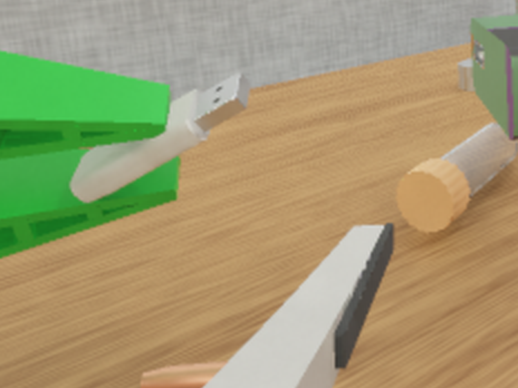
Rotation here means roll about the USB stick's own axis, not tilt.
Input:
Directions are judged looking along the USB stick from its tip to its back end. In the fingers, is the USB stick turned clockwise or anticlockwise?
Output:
clockwise
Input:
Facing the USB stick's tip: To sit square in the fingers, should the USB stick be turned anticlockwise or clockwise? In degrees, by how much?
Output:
anticlockwise, 14.1 degrees
